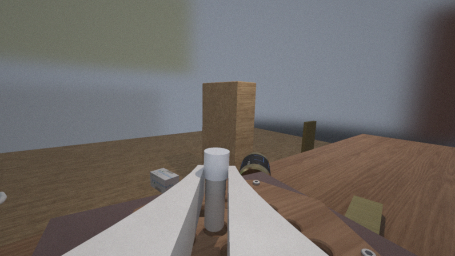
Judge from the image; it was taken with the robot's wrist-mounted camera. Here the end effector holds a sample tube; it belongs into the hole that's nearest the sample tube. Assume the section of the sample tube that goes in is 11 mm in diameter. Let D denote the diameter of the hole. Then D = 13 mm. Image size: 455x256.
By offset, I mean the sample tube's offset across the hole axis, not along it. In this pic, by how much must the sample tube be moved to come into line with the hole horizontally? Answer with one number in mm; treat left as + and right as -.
-1.1 mm
